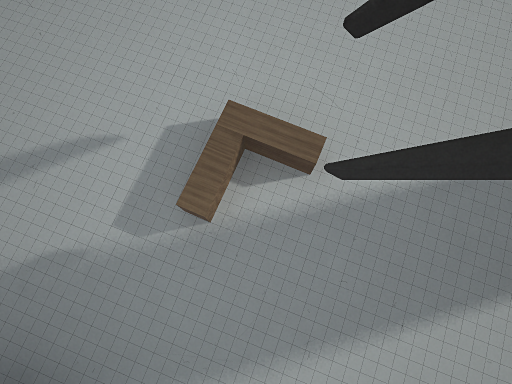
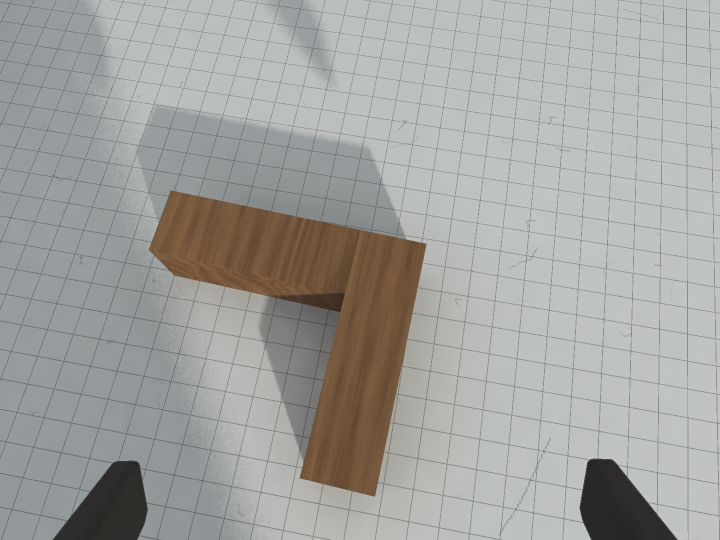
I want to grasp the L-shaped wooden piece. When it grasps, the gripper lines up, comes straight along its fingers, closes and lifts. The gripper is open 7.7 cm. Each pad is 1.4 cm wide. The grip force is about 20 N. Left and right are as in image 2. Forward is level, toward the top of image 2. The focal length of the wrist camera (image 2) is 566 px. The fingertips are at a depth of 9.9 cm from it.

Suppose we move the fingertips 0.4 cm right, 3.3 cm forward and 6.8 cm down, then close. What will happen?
It's held firmly, and lifts cleanly.

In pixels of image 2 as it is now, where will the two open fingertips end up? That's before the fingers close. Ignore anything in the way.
[249, 364] and [501, 363]

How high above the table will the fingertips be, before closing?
1.2 cm

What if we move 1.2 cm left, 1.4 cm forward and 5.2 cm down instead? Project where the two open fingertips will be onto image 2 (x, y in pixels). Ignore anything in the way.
[176, 422] and [461, 420]

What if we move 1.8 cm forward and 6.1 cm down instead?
[229, 410] and [497, 409]

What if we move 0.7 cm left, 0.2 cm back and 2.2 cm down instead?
[146, 491] and [510, 490]

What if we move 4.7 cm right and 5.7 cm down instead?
[393, 478] and [679, 477]

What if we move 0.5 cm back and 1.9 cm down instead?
[175, 511] and [551, 509]

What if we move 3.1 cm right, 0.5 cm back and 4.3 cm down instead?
[331, 499] and [647, 498]
